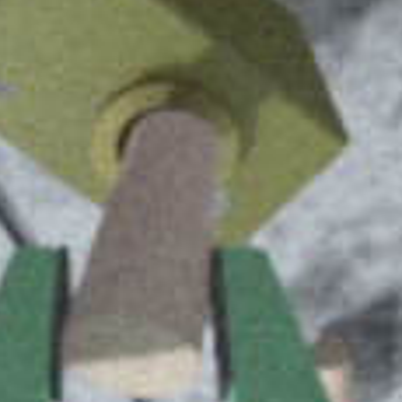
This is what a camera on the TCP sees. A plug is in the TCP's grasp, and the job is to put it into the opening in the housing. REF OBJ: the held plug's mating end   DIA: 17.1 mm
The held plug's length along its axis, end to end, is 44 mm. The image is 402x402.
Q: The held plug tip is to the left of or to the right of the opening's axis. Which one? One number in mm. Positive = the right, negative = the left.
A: 1.8
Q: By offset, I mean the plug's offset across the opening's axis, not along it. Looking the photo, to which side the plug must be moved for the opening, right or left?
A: Left
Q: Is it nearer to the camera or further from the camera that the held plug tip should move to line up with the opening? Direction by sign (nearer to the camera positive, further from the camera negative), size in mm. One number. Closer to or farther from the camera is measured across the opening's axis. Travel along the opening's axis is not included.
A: -4.6
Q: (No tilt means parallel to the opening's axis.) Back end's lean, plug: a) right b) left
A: b
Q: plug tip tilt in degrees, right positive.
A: 9
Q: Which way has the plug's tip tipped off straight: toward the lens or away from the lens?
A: Toward the lens, by 10°.
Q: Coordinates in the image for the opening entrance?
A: [164, 149]
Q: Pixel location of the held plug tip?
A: [174, 143]
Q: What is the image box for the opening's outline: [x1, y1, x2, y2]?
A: [115, 106, 214, 190]
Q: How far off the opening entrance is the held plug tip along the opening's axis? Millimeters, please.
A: 5.9 mm
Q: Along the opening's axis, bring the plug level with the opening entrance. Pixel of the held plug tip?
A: [174, 126]
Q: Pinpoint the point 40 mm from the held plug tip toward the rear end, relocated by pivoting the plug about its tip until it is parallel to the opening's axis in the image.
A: [182, 301]
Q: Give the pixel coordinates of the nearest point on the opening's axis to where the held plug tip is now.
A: [165, 167]
